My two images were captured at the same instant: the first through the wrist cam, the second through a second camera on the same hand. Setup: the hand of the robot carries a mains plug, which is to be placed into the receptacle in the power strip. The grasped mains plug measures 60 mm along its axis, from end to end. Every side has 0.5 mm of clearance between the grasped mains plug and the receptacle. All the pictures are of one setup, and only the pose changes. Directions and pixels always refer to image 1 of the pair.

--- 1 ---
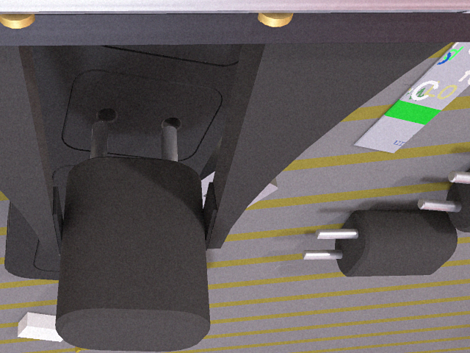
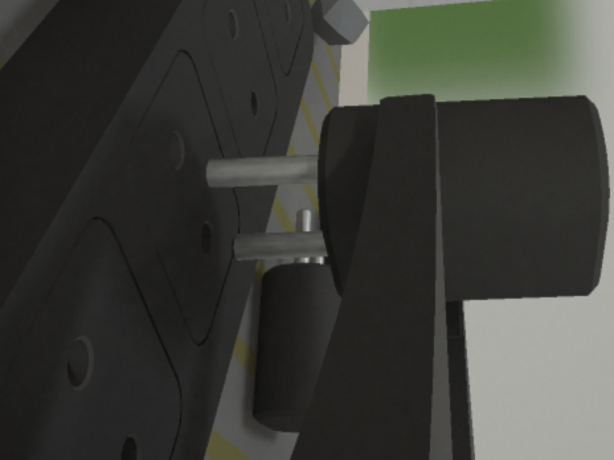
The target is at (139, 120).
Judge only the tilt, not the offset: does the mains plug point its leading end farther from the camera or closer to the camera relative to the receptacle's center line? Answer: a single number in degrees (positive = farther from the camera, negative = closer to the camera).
0
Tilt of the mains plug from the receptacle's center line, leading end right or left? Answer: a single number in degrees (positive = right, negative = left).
3
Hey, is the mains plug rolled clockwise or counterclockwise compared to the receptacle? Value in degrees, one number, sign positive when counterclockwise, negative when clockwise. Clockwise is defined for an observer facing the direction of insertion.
10
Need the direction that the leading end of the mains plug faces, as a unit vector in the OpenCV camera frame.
[-0.01, -0.86, 0.51]
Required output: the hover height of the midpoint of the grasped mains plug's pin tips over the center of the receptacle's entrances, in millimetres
4.6 mm

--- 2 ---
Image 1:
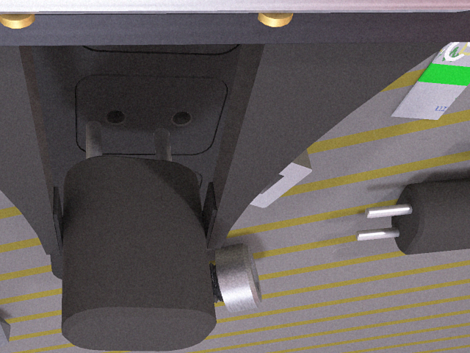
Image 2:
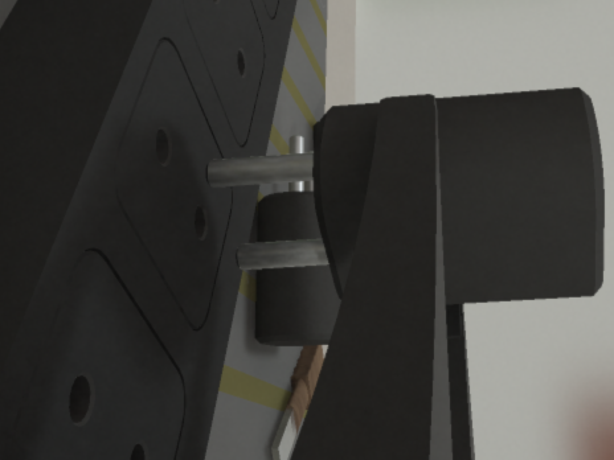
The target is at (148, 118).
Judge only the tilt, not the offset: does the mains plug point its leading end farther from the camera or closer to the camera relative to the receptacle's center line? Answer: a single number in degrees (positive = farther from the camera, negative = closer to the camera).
0
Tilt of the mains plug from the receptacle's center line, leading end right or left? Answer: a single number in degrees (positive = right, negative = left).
0
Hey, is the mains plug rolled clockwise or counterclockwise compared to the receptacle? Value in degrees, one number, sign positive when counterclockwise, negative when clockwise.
-8
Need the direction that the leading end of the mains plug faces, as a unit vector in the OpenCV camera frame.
[-0.07, -0.86, 0.51]
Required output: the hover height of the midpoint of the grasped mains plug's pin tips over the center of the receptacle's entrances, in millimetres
5.3 mm

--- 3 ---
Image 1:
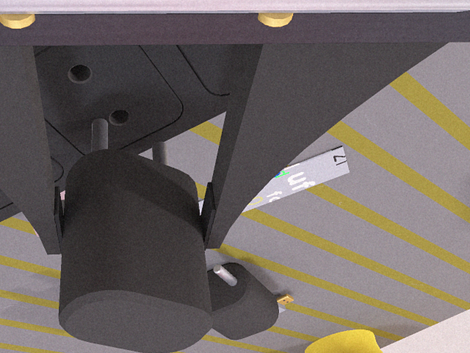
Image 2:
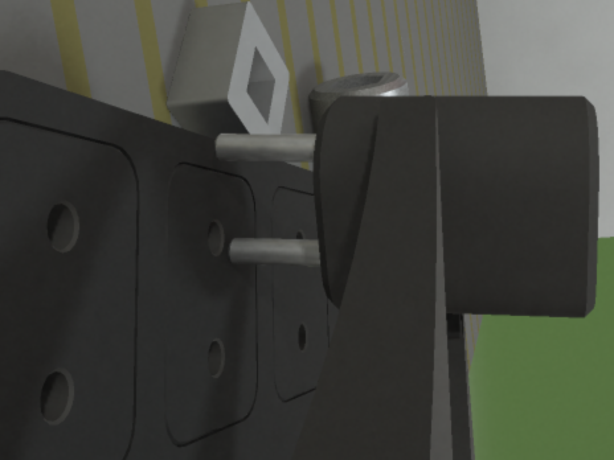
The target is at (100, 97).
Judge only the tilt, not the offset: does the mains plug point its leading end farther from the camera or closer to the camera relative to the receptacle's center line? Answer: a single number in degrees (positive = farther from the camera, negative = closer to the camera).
3
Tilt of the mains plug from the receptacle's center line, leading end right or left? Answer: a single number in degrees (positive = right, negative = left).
6
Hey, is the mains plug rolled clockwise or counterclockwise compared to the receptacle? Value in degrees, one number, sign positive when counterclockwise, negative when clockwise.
30
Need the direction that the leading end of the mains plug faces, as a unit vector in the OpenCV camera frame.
[-0.05, -0.81, 0.59]
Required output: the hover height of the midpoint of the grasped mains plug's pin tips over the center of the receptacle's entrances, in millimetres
1.4 mm
